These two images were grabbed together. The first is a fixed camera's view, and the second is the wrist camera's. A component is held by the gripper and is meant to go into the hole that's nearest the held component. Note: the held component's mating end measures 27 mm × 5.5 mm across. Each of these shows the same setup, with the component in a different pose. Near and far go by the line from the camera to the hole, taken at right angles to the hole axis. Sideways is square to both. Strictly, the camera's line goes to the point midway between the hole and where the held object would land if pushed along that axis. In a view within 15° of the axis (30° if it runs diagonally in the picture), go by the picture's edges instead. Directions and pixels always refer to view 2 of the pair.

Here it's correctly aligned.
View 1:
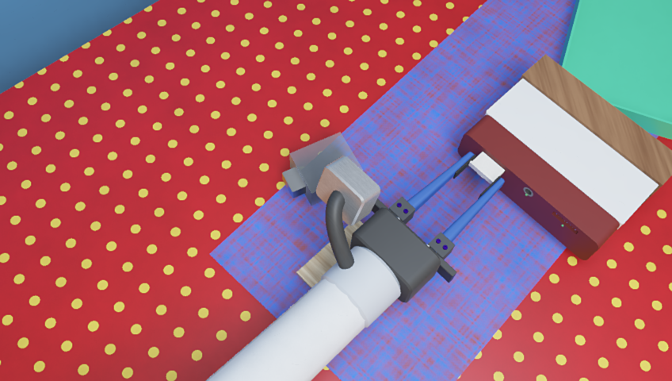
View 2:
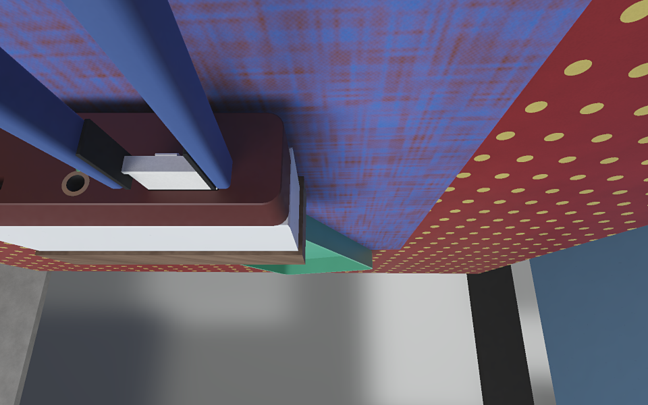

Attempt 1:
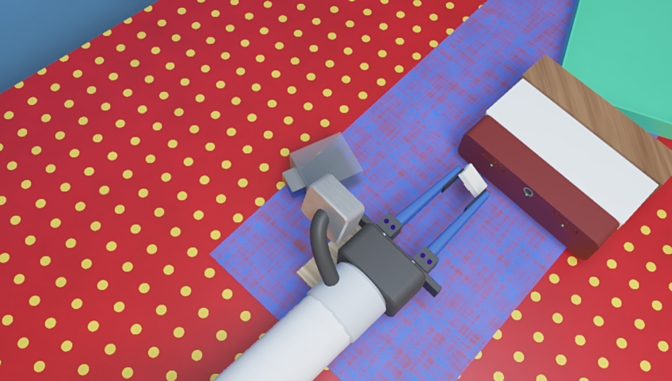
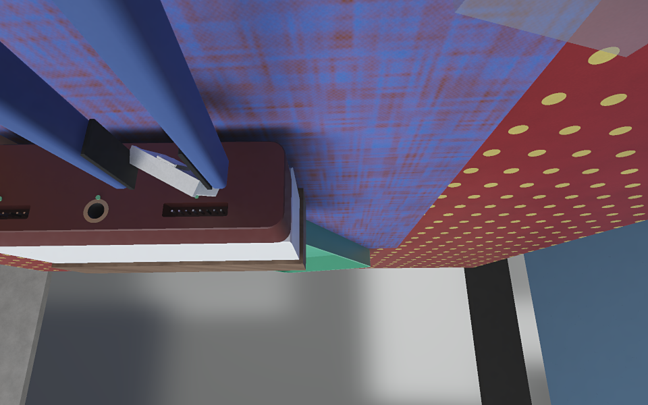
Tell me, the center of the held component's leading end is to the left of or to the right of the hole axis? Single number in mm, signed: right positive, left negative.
2.7
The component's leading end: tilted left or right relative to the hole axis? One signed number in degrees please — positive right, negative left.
10.3
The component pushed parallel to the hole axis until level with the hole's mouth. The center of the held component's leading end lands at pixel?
[203, 189]
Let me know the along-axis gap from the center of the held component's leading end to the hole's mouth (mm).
16.6 mm

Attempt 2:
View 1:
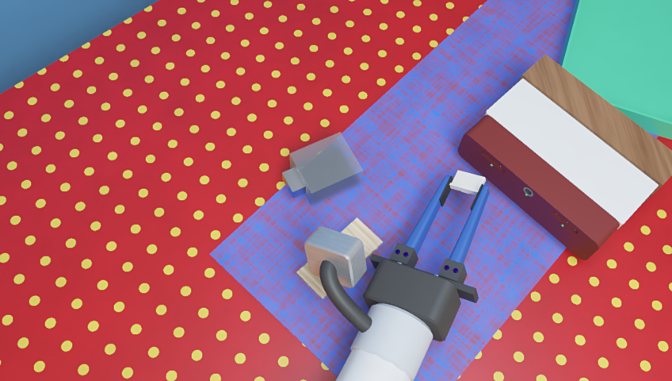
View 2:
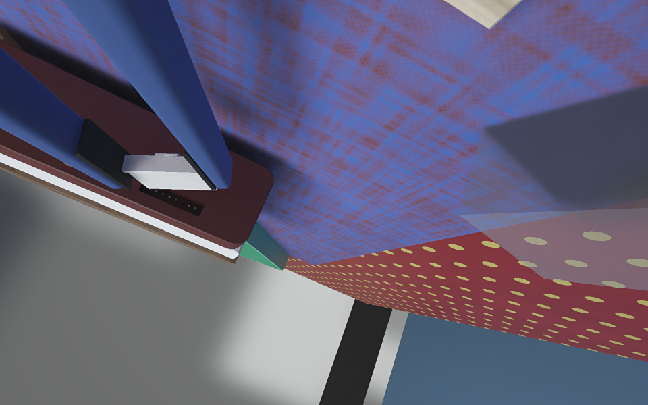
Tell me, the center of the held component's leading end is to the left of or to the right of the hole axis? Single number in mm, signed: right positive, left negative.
6.3
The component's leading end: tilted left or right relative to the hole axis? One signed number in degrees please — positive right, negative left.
17.2
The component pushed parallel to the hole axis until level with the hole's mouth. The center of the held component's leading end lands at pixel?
[187, 195]
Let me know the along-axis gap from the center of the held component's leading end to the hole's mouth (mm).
23.3 mm

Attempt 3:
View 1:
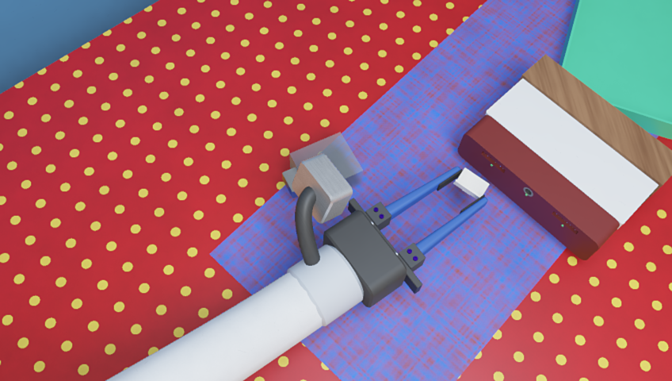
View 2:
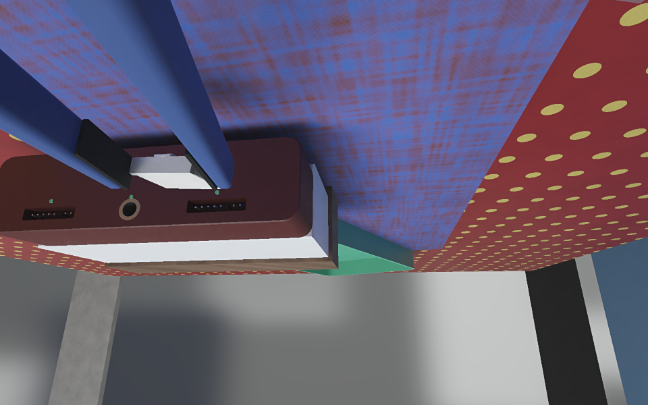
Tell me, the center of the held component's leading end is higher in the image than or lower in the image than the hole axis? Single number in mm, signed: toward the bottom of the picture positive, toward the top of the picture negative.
-2.3
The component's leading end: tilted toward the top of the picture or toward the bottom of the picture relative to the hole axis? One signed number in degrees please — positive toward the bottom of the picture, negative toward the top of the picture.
-7.9
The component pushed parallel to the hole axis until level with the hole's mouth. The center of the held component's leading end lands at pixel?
[219, 200]
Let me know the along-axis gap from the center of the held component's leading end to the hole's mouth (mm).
22.4 mm

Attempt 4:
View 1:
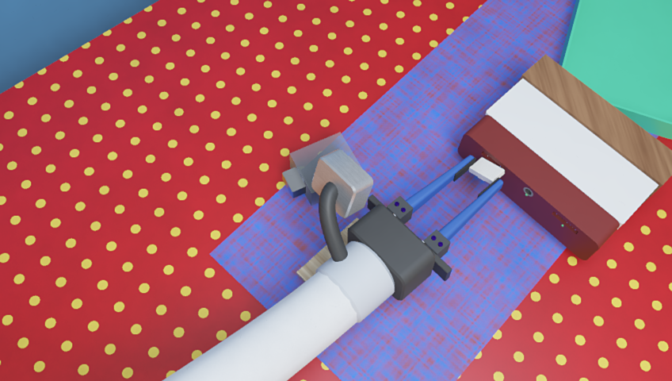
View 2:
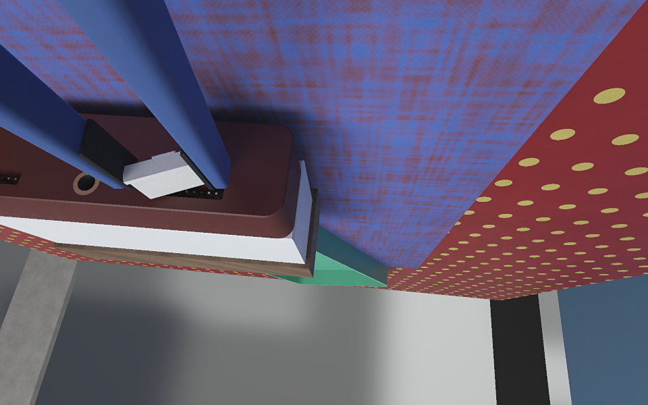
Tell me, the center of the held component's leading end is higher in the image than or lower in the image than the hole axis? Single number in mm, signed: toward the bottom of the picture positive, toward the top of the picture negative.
-0.6
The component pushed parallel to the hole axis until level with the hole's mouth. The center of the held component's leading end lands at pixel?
[185, 184]
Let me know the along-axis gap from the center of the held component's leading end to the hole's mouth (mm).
1.4 mm
